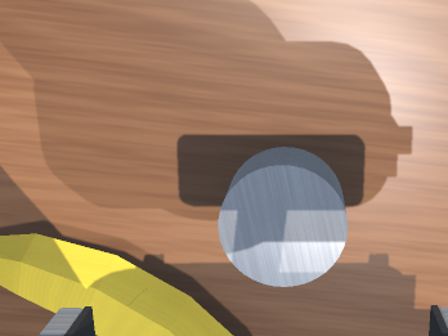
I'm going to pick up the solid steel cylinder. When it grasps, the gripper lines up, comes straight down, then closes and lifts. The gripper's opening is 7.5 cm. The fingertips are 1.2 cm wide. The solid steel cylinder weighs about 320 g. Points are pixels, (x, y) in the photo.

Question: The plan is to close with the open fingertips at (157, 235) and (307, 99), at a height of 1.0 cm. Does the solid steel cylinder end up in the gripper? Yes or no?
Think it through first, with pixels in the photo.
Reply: Way in: clear.
The fingers overlap it by 1.7 cm from their tips.
They only catch its edge, so the first finger pushes it aside.
Answer: No
